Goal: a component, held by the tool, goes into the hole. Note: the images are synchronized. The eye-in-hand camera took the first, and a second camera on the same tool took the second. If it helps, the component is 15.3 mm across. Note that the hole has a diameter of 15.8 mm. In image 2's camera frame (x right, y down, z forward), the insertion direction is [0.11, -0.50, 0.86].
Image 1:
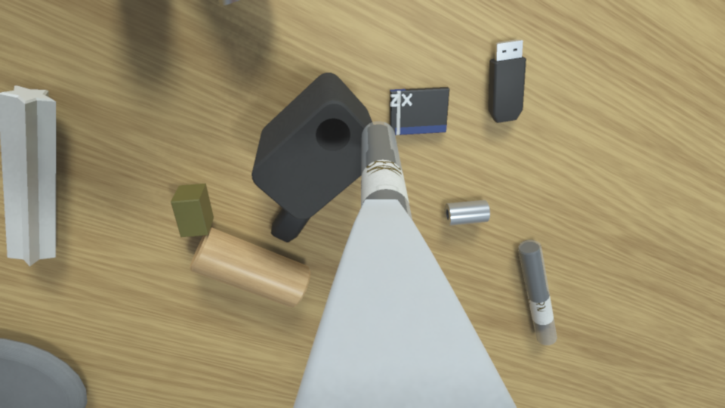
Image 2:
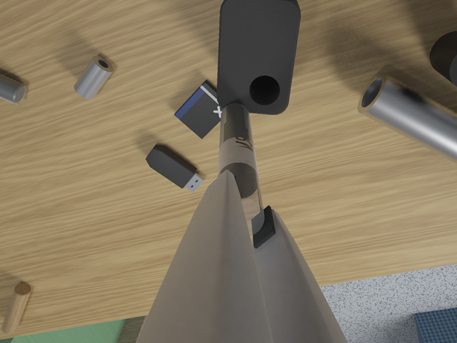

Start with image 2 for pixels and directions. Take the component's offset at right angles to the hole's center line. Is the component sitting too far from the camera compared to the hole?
Yes
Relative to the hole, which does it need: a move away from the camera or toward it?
toward
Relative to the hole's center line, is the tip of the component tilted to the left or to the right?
Left
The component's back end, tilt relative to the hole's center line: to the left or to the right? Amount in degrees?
6° right
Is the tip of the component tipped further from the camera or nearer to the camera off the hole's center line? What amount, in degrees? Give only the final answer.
4° further
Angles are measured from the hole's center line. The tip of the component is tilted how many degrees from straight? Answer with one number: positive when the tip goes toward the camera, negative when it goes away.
-4°
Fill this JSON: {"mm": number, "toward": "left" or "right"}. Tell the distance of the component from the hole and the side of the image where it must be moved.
{"mm": 13, "toward": "right"}
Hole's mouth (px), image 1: (333, 135)
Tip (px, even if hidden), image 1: (378, 136)
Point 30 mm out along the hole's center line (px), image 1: (337, 162)
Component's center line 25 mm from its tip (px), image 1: (380, 156)
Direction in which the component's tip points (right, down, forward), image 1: [0.00, -0.46, 0.89]
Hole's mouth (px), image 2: (264, 90)
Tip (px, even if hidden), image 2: (235, 116)
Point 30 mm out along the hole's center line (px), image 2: (262, 112)
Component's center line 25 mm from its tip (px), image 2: (235, 133)
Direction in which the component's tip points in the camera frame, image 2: [0.00, -0.46, 0.89]
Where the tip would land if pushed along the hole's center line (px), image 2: (235, 115)
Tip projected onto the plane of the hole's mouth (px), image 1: (377, 135)
